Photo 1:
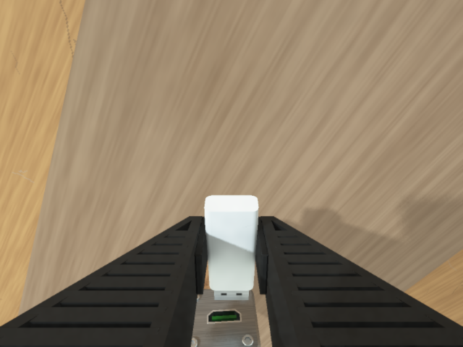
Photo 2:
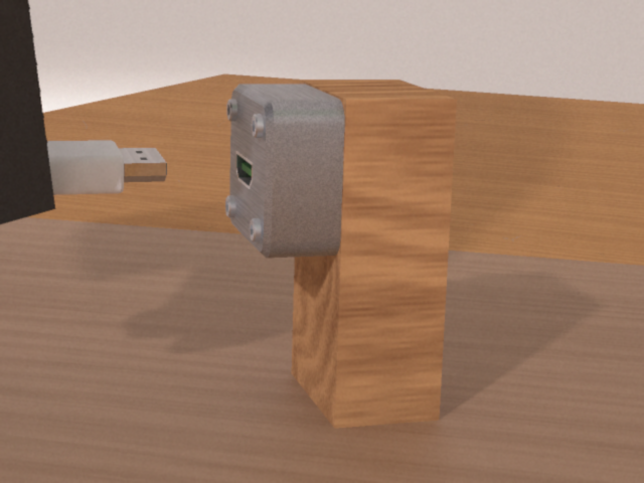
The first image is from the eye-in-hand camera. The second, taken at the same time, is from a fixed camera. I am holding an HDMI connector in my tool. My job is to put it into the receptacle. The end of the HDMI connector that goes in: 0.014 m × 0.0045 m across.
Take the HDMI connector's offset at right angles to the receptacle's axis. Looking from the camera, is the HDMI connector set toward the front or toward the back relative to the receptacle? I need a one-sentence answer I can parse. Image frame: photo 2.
It is set toward the back.

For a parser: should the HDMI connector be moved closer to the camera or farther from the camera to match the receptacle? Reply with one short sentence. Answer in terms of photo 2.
It should be moved closer to the camera.

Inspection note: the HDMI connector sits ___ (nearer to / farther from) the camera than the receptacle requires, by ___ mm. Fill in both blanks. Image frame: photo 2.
Farther from, 3 mm

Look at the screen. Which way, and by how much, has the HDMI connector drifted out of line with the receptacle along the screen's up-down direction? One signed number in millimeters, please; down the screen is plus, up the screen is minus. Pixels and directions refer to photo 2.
-1 mm

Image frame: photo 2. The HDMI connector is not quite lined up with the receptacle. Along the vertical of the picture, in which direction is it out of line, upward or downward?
Upward

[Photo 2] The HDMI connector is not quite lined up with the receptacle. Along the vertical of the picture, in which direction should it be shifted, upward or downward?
Downward
